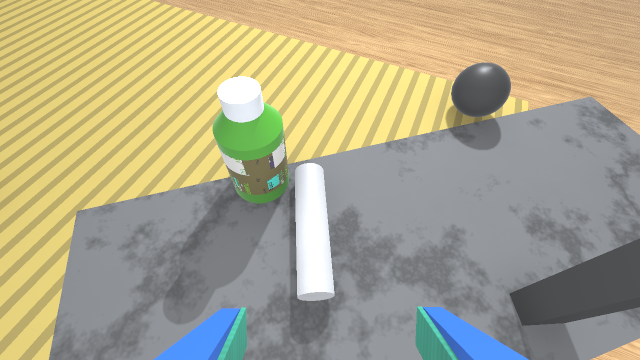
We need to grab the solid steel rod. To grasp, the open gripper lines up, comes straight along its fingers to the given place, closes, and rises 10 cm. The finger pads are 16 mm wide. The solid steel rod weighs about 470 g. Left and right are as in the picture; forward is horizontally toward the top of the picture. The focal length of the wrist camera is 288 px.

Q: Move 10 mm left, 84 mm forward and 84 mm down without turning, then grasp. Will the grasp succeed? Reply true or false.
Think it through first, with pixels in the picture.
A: Open fingertips: (269, 224) and (353, 224)
Their height above the table: 18 mm
Way in: clear.
The fingers overlap it by 18 mm from their tips.
Width at the pads: 25 mm
Once gripped, the pads press on it head-on.
Weight: about 470 g
Center of mass: (312, 226)
The pads can hold that.
Answer: true

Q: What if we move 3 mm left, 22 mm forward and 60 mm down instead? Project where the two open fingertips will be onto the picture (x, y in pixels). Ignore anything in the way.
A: (266, 301) and (375, 300)

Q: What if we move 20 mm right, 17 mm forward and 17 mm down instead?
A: (301, 291) and (439, 290)
